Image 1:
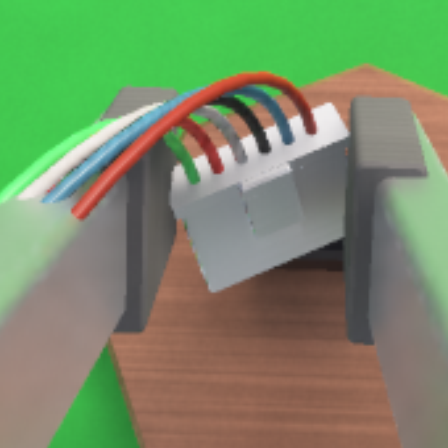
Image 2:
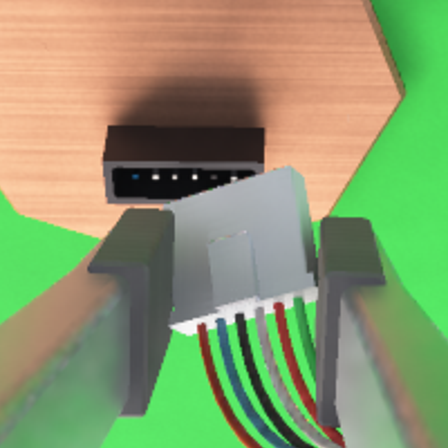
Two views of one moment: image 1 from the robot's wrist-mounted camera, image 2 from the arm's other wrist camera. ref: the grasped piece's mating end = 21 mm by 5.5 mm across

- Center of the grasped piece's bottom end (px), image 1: (280,246)
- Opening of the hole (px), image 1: (340,227)
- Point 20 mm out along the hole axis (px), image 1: (339,193)
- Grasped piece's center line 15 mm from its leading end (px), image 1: (259,174)
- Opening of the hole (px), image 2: (184,183)
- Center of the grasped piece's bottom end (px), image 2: (232,190)
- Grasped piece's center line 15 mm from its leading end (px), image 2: (245,286)
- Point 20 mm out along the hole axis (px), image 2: (175,279)
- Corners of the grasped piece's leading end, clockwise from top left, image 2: (160,204), (290,163), (305,176), (177,215)
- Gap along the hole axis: 6 mm
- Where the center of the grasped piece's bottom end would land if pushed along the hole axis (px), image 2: (233,165)
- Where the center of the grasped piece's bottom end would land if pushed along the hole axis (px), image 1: (282,254)

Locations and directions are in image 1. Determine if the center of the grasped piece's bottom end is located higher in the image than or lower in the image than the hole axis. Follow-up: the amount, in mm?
Lower, 4 mm

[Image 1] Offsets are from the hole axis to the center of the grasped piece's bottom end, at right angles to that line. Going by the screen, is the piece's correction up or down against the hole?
The correction is up on the screen.

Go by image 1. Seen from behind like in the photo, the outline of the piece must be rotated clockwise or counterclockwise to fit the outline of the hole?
clockwise

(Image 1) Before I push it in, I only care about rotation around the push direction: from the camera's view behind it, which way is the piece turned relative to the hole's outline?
Counterclockwise

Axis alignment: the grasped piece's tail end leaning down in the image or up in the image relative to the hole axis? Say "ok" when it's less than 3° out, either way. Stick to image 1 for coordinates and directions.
Up

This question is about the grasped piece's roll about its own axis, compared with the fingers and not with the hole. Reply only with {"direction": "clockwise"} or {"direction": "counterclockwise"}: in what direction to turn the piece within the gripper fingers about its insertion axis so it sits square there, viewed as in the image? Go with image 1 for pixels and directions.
{"direction": "clockwise"}

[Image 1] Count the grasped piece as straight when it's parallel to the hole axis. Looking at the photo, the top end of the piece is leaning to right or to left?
left

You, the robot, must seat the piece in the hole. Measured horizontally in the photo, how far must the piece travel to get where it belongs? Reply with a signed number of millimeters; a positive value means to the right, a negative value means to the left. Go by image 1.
+8 mm

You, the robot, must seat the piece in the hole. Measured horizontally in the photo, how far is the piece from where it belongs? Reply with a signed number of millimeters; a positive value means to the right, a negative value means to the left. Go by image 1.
-8 mm

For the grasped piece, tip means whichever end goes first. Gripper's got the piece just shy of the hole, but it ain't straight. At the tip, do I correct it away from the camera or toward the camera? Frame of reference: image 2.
Away

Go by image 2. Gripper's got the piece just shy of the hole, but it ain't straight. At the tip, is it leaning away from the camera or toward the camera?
Toward

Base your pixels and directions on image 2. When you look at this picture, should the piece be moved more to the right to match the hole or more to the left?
left

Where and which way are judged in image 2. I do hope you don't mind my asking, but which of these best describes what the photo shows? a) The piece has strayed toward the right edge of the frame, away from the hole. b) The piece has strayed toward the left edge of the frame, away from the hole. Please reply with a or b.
a
